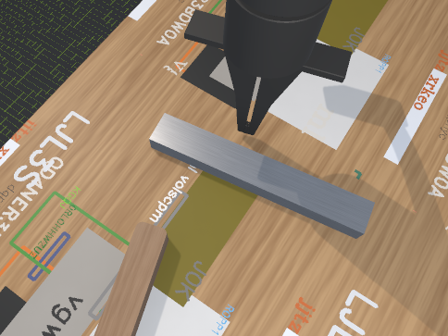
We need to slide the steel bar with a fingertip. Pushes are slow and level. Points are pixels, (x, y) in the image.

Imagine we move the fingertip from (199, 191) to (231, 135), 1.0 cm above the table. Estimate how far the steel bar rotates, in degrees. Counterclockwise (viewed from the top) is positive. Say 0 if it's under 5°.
-23
